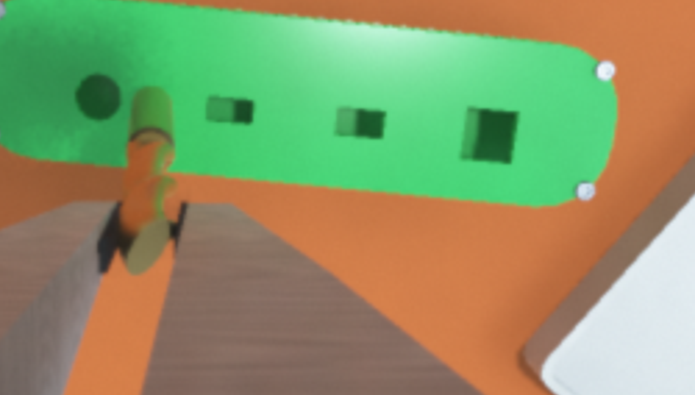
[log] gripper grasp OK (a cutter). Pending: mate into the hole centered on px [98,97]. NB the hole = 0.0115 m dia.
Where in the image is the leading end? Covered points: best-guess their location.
[152, 104]
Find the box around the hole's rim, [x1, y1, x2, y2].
[74, 74, 121, 120]
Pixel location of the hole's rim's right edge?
[121, 97]
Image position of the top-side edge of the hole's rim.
[97, 74]
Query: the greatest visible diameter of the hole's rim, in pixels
47 px
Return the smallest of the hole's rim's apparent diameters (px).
46 px
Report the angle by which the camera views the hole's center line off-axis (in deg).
8°
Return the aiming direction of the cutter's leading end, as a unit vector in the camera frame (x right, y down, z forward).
[-0.07, -0.28, 0.96]
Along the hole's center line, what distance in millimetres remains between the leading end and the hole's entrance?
Can't tell exactly from nearly end-on: roughly 0 to 21 mm. A look from the side would help.
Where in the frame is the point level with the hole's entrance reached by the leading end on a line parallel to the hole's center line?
[155, 99]
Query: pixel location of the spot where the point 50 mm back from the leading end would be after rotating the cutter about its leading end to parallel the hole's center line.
[135, 131]
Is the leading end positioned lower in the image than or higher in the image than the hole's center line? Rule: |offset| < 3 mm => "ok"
ok
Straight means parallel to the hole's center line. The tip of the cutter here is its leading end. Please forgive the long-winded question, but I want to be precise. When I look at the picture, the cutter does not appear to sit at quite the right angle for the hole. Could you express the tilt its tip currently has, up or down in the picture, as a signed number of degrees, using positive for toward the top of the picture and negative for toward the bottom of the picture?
+5°
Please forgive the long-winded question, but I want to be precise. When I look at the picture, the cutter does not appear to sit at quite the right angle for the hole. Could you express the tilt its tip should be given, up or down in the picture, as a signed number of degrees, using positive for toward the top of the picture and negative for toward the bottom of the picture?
-5°
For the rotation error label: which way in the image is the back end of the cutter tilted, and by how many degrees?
Right, 3°
